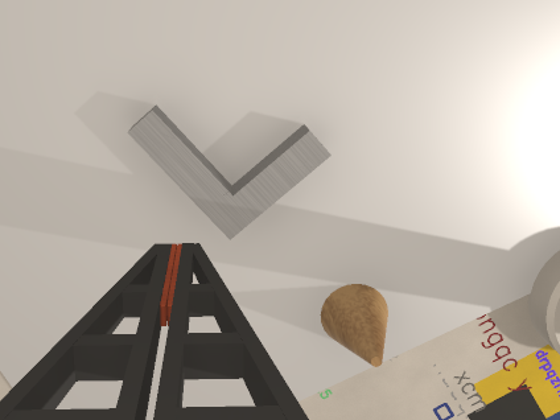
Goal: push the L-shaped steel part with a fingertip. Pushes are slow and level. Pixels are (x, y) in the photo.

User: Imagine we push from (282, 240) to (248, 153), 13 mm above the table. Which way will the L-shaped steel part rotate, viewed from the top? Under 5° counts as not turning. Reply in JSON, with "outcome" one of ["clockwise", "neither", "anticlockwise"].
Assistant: {"outcome": "anticlockwise"}

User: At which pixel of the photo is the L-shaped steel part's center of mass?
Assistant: (227, 171)
